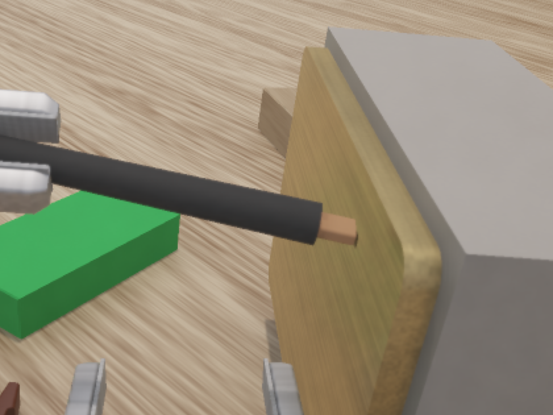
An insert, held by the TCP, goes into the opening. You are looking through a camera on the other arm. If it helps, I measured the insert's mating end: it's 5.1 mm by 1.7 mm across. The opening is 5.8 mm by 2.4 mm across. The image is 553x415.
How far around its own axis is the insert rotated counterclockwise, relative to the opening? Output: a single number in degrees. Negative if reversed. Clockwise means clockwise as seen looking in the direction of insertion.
-3
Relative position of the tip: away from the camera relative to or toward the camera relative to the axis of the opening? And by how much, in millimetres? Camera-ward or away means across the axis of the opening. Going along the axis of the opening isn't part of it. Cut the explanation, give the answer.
Toward, 13.2 mm
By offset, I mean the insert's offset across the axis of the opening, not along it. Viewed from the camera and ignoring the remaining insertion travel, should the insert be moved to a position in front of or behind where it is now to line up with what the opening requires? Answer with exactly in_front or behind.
behind
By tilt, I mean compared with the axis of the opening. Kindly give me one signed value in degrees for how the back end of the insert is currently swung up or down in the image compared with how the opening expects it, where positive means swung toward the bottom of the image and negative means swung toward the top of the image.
-8°
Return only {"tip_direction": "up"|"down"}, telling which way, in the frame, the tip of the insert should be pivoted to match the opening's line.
{"tip_direction": "up"}
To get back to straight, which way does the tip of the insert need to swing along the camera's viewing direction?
Away from the camera
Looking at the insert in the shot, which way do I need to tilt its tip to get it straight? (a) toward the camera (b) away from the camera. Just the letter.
b
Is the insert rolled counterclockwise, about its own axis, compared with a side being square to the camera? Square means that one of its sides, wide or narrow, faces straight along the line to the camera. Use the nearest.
No
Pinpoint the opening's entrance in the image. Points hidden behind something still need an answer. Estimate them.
[353, 234]
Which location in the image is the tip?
[354, 232]
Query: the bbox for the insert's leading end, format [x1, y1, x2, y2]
[352, 218, 356, 247]
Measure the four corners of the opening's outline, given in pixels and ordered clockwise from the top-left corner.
[351, 218], [358, 236], [355, 250], [348, 232]
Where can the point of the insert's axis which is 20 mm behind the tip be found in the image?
[210, 200]
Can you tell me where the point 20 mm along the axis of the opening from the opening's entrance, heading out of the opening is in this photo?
[223, 225]
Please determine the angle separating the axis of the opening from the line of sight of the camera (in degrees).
76°
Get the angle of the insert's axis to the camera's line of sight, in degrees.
81°
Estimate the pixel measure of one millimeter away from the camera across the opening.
1.6
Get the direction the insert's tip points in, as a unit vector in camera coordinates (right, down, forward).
[0.97, 0.22, -0.03]
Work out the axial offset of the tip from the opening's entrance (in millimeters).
3.3 mm
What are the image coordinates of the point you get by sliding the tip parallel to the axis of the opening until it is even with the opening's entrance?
[378, 234]
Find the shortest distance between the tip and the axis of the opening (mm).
13.2 mm
